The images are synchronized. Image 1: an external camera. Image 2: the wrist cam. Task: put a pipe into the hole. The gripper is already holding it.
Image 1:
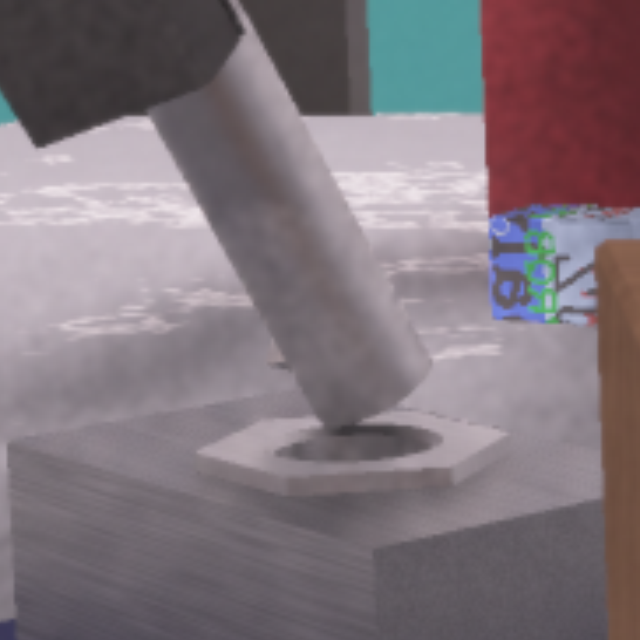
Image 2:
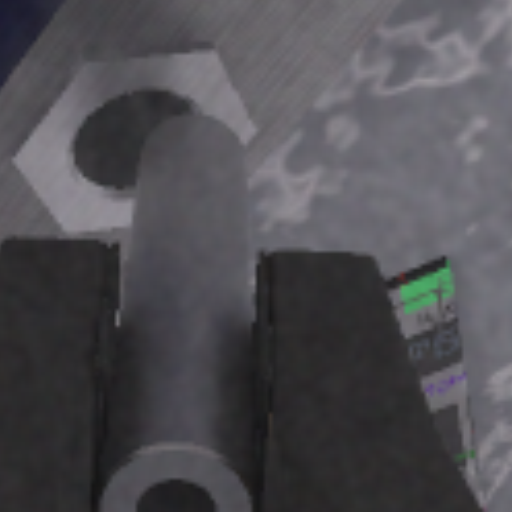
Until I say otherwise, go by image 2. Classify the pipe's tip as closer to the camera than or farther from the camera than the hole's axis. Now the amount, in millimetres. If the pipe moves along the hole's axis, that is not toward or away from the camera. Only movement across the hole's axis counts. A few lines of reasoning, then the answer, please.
Image 2: tip at (193, 163), hole at (138, 145)
Image 1: tip at (374, 388), hole at (353, 442)
Let g be the gap along the axis, d the offset away from image 2's camera, and s the offset to the right in image 2
s ≈ 4.4 mm
In image 2 it looks 4.0 mm out along the axis: 0.71 g + 0.7 d - 0.01 s = 4.0
In image 1 it looks 2.0 mm across the axis (right is positive): 1.0 d - 0.03 s = 2.0
Solving: g = 3.6 mm, d = 2.1 mm
Final answer: 2.1 mm farther

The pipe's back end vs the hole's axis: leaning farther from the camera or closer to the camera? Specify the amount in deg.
25° closer

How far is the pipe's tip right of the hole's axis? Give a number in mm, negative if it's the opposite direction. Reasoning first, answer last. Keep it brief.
Tip at (193, 163), hole at (138, 145)
Gap along the axis ≈ 3.6 mm
Pushed straight in, it lands at (182, 140)
Its miss has a component of 41.9 px right
Scale that way ≈ 9.63 px/mm
Offset = 41.9 / 9.63 = 4.4 mm
Final answer: +4.4

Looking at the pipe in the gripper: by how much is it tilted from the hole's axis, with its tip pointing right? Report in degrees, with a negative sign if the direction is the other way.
+12
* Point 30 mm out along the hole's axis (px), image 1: (337, 85)
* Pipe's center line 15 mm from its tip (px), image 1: (293, 241)
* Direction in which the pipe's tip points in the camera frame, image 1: [0.46, 0.85, 0.26]
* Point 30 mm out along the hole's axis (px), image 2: (236, 359)
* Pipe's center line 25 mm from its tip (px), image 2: (187, 277)
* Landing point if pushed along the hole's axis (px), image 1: (376, 430)
